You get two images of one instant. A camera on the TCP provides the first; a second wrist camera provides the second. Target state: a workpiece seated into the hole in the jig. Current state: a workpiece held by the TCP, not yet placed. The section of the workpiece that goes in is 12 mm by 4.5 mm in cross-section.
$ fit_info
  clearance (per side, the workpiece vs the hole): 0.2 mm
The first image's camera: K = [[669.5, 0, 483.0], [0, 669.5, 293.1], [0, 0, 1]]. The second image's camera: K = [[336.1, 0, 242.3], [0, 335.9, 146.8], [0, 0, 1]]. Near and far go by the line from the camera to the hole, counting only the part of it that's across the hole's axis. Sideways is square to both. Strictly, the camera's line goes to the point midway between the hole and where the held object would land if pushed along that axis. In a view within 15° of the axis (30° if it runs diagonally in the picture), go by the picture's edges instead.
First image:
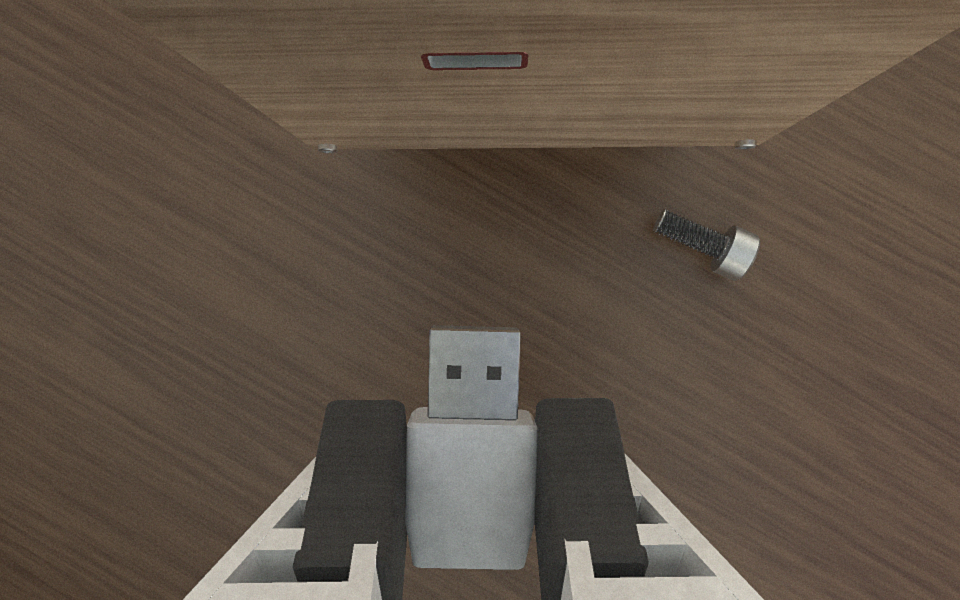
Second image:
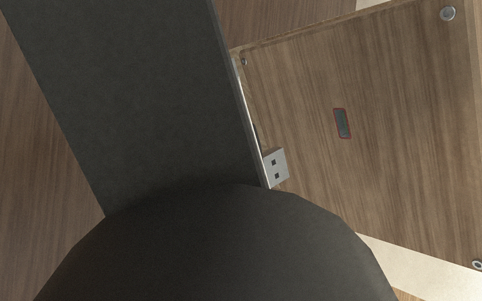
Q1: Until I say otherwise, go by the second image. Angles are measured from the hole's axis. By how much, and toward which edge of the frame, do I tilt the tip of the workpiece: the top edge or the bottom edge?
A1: 3° toward the top edge
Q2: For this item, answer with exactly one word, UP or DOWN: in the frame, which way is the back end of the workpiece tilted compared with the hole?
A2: UP
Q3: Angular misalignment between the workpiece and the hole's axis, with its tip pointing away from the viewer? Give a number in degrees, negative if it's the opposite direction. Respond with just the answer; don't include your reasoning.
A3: -1
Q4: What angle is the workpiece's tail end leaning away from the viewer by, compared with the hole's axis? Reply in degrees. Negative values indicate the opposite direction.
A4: 1
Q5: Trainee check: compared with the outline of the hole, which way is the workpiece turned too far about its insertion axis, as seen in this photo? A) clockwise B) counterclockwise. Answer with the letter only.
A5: A
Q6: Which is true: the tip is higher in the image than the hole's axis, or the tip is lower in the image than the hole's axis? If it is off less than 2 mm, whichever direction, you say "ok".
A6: ok
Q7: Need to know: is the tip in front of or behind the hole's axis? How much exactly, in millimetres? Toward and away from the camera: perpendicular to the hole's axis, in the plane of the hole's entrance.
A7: behind, 0.1 mm
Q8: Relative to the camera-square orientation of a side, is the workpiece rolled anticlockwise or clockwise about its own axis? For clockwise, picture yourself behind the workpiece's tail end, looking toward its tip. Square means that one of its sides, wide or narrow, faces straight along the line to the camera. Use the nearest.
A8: clockwise
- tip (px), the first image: [475, 327]
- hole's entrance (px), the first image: [475, 61]
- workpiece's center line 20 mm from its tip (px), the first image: [470, 474]
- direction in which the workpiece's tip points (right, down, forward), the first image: [0.03, -1.00, -0.05]
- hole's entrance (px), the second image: [342, 123]
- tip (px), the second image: [282, 161]
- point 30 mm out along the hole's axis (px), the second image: [293, 154]
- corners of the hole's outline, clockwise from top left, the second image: [334, 110], [343, 109], [350, 137], [340, 136]
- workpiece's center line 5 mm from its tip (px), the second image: [272, 167]
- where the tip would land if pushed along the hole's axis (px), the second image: [341, 123]
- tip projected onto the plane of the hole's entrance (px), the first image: [474, 61]
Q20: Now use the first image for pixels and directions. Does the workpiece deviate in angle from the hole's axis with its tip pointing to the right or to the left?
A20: right
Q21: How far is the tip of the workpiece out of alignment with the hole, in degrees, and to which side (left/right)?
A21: 2 degrees, right
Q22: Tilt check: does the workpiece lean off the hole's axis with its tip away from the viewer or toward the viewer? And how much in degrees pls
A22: toward, 3°
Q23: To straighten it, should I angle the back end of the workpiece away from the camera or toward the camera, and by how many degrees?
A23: Toward the camera, 3 degrees
